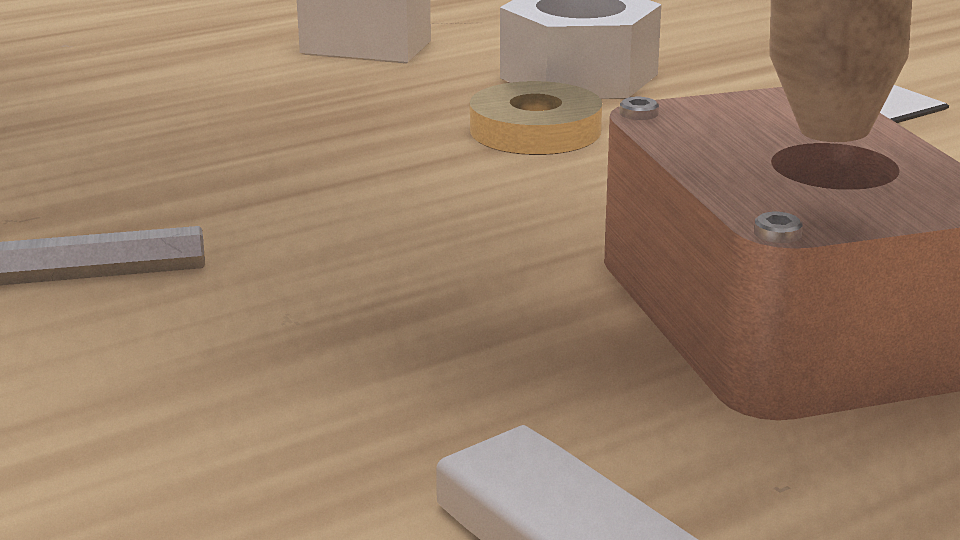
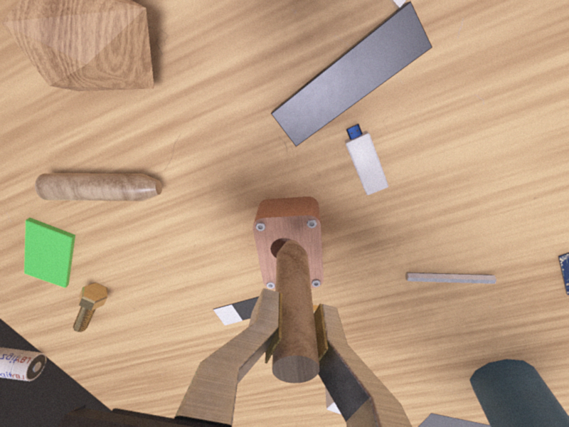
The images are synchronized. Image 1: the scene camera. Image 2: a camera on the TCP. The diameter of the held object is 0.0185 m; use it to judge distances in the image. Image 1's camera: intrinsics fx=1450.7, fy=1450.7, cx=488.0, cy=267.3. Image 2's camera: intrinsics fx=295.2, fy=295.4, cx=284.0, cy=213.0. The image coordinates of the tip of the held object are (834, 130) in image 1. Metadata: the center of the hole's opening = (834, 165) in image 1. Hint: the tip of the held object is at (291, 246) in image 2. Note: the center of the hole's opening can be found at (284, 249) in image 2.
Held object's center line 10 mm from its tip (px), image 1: (838, 61)
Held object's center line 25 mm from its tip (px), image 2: (292, 273)
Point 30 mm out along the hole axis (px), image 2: (281, 280)
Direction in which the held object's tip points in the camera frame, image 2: [0.00, -0.51, 0.86]
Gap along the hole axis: 9.6 mm
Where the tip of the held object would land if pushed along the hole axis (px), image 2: (292, 237)
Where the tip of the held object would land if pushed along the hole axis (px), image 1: (828, 193)

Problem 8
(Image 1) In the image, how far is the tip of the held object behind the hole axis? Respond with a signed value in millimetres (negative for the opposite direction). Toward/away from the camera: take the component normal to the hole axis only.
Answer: -11.4

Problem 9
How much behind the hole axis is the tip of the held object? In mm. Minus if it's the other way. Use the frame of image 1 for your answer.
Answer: -11.4

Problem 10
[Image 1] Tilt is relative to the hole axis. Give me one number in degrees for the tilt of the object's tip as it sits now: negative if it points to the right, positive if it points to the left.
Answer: -3°

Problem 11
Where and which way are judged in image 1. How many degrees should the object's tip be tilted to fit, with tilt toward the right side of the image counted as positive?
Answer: -3°

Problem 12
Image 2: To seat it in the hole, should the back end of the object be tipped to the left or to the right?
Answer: left

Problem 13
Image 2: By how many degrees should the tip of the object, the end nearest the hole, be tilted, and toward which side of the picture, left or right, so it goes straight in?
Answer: 3° to the right
